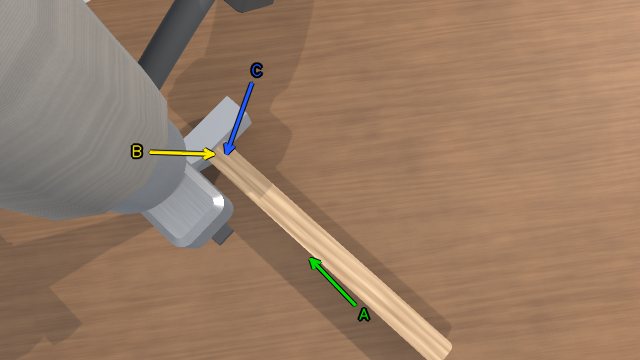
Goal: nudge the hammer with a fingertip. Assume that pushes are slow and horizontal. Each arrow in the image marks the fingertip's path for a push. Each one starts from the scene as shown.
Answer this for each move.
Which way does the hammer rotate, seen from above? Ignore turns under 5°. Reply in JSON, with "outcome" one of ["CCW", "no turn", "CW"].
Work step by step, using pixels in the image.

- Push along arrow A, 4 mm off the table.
Center of mass: (226, 155)
Path: (354, 304) to (311, 259)
Looking along the push, its line passes 9 mm left of the center of mass.
The fingertip meets that side 86° from head-on, so it slides along it, and the force ends up near the center of mass.
Answer: {"outcome": "no turn"}

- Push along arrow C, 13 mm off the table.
Center of mass: (226, 155)
Path: (251, 83) to (226, 153)
The line of the push goes through the center of mass.
That leaves almost no lever to turn it.
Answer: {"outcome": "no turn"}
